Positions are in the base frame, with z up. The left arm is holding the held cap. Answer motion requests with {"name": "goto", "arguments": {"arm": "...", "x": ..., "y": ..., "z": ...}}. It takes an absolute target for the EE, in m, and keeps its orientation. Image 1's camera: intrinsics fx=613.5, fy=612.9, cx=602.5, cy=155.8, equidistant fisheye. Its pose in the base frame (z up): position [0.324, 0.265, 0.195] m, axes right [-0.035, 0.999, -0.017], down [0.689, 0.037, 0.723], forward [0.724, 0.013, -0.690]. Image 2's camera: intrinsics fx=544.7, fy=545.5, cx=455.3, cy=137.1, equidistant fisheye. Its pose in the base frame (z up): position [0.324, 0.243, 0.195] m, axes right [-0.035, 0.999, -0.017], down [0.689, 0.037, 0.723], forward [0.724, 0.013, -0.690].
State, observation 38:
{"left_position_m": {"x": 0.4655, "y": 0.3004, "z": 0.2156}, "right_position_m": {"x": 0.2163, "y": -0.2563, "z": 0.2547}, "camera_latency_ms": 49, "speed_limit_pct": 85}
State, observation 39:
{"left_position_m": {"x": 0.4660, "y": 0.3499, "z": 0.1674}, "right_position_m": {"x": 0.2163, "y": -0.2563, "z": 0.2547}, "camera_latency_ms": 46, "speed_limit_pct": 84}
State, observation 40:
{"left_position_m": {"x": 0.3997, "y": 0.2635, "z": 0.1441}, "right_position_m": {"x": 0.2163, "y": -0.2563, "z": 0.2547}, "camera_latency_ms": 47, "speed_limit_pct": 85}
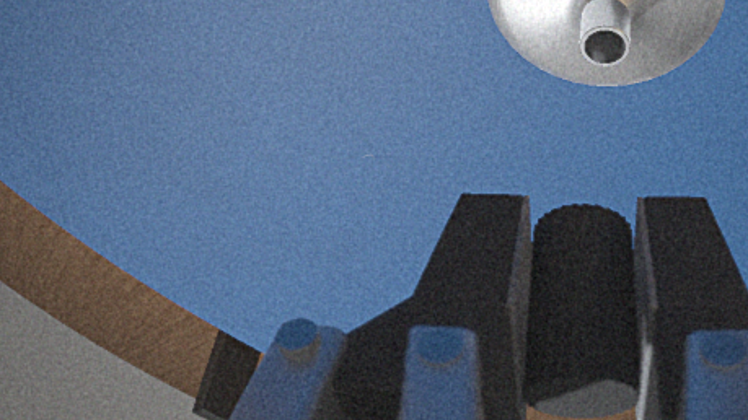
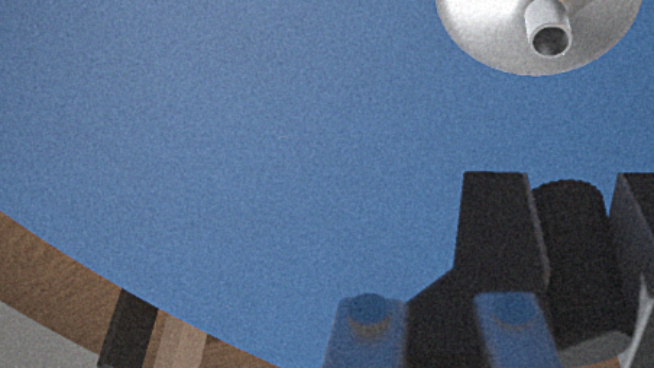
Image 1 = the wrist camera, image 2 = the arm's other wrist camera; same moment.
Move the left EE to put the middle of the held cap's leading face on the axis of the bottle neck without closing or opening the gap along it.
{"name": "goto", "arguments": {"arm": "left", "x": 0.3971, "y": 0.2661, "z": 0.1441}}

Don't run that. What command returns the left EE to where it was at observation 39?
{"name": "goto", "arguments": {"arm": "left", "x": 0.4660, "y": 0.3499, "z": 0.1674}}
